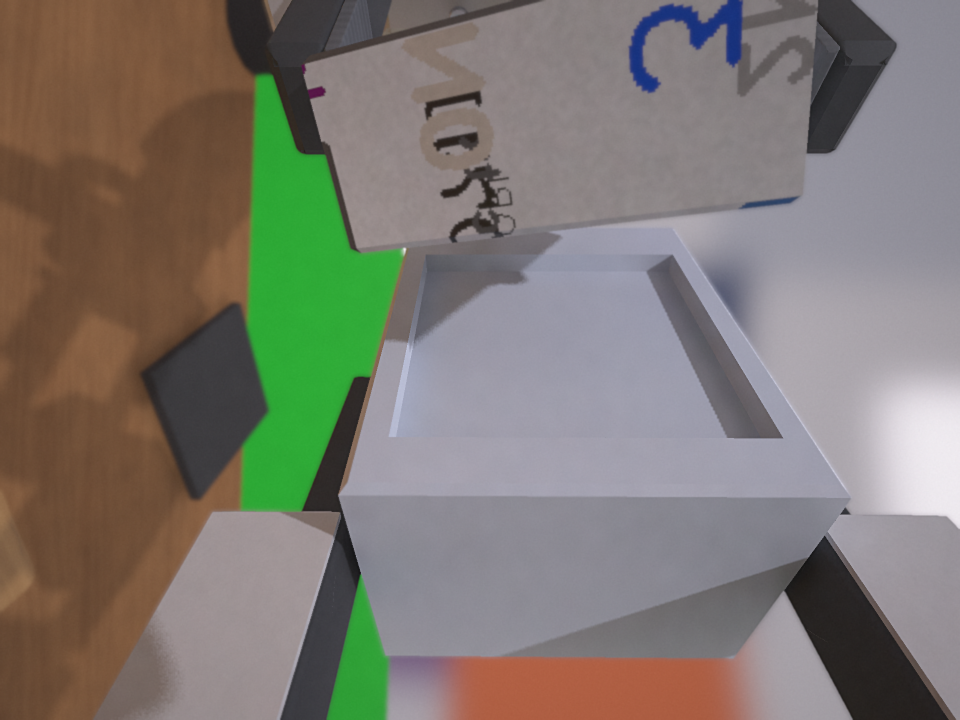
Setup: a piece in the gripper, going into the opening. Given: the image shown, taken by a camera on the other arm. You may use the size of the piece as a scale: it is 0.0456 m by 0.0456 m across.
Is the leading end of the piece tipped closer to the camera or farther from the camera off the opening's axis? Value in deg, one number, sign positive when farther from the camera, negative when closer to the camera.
-14
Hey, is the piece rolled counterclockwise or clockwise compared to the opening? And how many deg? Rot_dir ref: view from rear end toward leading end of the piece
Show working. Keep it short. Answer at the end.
Across its leading end, its midline runs from (430, 219) to (749, 176)
Matched to the opening, that would run from (420, 225) to (736, 172)
So it's rolled about 15° clockwise
Final answer: 15° clockwise
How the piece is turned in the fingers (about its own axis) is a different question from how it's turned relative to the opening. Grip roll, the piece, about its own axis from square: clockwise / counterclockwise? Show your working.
Across its leading end, its midline runs from (430, 219) to (749, 176)
Square in the fingers, that would run from (420, 226) to (734, 172)
So it's rolled about 16° clockwise
Final answer: clockwise
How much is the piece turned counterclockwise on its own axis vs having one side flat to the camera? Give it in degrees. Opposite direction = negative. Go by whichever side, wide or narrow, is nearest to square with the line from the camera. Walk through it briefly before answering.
Across its leading end, its midline runs from (430, 219) to (749, 176)
Square to the camera, that would run from (424, 222) to (743, 174)
So it's rolled about 8° clockwise
Final answer: -8
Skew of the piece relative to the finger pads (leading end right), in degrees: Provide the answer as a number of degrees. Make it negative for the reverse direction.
9
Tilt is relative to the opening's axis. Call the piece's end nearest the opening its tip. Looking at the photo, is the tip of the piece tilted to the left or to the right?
To the right.
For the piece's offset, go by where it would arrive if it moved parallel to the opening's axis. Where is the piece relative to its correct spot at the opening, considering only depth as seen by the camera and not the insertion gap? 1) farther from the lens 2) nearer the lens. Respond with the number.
1
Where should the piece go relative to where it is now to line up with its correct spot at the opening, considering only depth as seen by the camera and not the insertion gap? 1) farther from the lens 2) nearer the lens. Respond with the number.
2
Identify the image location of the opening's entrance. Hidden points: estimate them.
(562, 324)
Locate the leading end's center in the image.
(573, 200)
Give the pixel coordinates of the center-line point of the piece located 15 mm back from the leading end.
(562, 80)
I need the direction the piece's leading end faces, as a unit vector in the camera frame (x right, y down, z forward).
[0.16, 0.91, 0.39]
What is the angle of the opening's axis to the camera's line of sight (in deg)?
56
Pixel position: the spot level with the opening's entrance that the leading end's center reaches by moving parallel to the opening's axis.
(561, 314)
